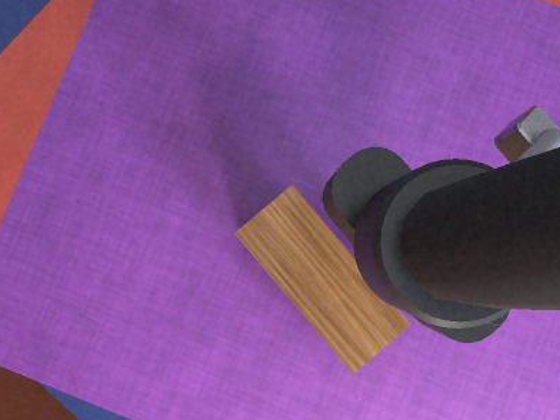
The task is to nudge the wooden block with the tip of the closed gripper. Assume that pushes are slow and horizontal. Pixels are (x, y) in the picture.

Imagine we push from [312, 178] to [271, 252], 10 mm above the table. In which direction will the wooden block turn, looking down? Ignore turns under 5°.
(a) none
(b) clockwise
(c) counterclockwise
c
